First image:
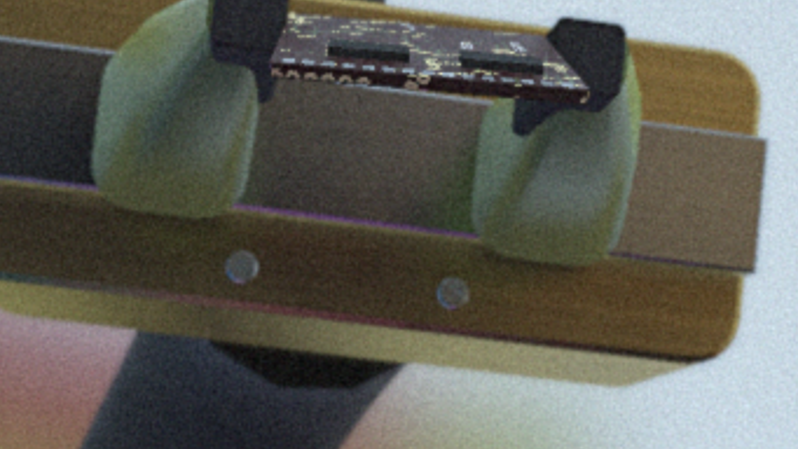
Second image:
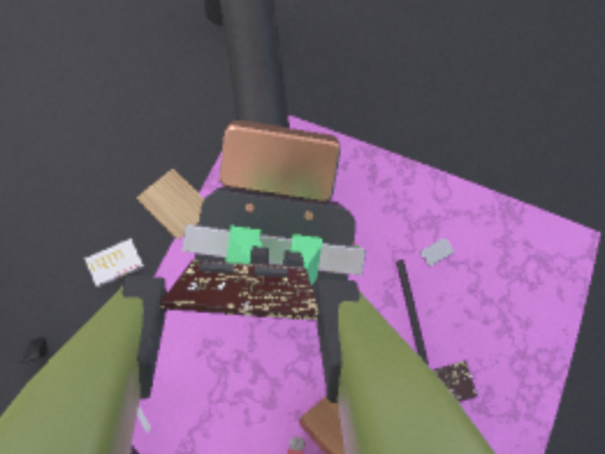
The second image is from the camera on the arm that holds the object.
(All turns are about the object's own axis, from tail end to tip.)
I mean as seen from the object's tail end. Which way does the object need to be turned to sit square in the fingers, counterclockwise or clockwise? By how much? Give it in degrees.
counterclockwise, 3°

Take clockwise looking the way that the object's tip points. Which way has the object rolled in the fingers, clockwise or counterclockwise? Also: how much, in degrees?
clockwise, 3°

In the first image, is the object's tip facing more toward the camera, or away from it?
toward
